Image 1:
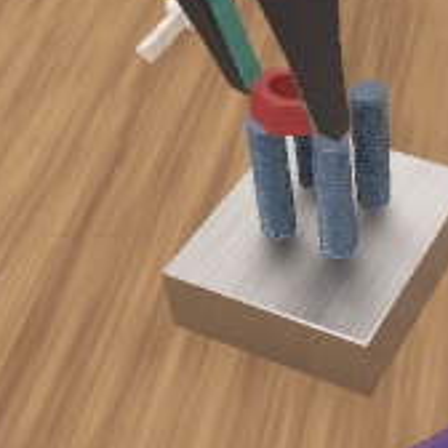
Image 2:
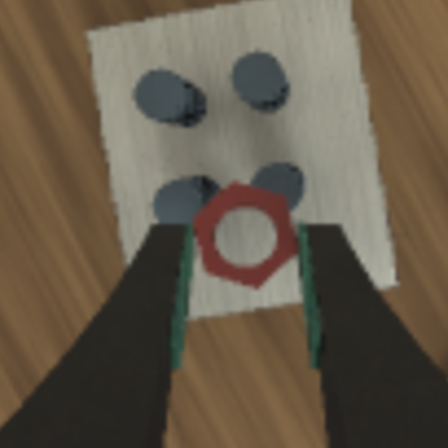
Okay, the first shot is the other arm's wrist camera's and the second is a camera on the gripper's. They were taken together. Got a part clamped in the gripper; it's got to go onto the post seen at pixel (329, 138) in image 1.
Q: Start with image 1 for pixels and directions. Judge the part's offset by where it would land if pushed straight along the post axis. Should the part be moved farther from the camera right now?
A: Yes

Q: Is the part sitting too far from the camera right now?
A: No

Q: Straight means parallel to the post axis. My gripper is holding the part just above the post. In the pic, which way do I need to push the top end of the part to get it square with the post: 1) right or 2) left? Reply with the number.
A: 2

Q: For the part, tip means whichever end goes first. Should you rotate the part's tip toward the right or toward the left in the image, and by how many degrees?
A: Toward the right, 8°

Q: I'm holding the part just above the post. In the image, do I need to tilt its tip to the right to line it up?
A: Yes

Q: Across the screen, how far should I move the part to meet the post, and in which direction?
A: 9.1 mm to the right

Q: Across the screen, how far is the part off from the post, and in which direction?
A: 9.1 mm to the left
